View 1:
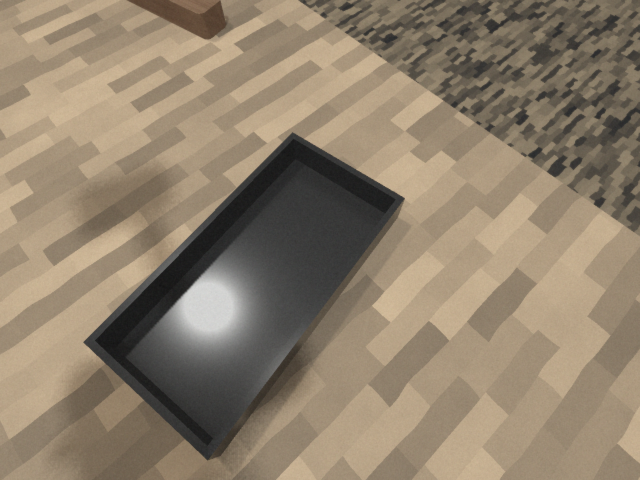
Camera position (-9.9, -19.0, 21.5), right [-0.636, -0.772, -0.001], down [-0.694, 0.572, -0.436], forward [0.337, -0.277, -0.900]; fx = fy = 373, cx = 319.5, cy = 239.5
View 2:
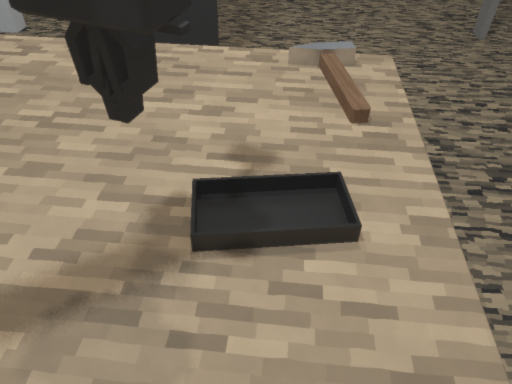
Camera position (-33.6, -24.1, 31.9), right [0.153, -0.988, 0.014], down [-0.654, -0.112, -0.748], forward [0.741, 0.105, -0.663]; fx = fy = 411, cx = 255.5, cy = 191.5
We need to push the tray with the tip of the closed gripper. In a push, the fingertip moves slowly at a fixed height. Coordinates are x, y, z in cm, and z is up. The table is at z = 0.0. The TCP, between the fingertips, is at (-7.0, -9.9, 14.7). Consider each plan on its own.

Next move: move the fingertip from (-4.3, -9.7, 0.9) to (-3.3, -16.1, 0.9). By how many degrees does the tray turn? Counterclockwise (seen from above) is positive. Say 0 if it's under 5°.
0

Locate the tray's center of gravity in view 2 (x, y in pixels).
(271, 212)

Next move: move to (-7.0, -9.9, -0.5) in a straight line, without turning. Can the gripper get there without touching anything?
No

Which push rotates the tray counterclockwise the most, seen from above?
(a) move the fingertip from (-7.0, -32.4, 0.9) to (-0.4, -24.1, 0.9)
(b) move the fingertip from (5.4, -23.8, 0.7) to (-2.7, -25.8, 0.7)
(a)

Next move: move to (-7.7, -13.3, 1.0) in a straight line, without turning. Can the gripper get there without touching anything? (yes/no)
no
